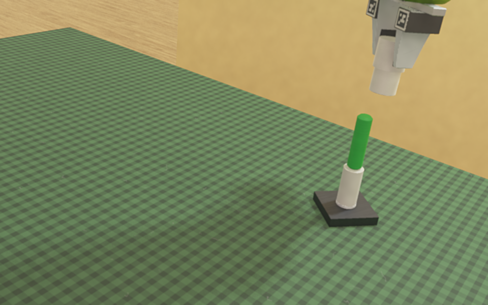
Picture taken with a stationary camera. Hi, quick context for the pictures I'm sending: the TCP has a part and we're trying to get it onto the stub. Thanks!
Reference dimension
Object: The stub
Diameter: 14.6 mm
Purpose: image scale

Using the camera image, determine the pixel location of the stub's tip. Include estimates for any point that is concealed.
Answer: [365, 115]
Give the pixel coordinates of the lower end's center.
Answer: [382, 91]
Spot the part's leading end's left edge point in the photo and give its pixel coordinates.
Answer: [368, 88]
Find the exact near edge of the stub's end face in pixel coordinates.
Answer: [365, 117]
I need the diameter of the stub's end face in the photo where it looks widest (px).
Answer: 12 px
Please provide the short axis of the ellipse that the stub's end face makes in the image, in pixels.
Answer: 4 px
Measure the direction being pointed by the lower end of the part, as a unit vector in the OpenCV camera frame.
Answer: [-0.15, 0.91, 0.39]
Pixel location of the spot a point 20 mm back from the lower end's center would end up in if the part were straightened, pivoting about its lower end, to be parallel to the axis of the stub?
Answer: [387, 70]
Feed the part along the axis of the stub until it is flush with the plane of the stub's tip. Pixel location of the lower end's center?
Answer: [376, 114]
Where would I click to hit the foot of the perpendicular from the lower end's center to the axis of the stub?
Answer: [370, 92]
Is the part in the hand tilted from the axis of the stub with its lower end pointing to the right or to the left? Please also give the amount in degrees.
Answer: Left, 1.4°
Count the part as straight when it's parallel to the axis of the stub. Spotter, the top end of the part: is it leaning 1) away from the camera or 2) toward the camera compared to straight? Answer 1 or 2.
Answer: 1
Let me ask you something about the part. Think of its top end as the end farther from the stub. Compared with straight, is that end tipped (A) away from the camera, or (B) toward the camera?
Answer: A
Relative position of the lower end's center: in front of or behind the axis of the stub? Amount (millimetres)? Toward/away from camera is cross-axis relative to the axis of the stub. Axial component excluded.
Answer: Can't tell exactly from this view: probably between 1.0 mm behind and 12.0 mm behind. A closer look or another angle would help.
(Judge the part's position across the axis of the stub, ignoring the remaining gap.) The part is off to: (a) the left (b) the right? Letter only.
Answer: b
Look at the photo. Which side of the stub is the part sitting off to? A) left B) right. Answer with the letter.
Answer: B
